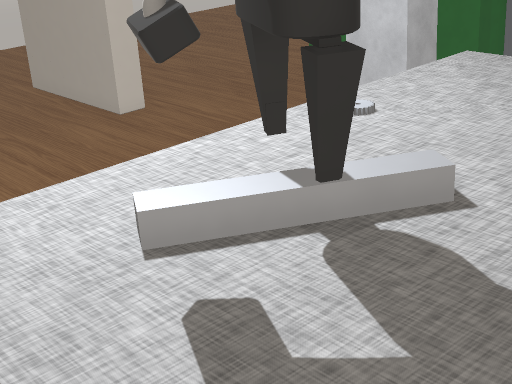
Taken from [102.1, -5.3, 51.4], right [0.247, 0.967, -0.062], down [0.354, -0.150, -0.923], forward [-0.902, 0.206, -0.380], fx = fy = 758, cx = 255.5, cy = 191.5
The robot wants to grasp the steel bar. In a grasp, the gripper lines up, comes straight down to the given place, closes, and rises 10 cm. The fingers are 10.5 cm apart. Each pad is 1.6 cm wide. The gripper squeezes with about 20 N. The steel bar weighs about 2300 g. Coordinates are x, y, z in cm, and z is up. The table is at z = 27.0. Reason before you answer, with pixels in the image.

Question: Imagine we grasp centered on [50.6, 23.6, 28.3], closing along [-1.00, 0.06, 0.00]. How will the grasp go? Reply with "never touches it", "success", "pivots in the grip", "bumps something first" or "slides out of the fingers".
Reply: Open fingertips: [435, 155] and [492, 200]
Their height above the table: 1.3 cm
Way in: clear.
Between the pads: nothing. They close 0.6 cm to the side of it.
Answer: never touches it
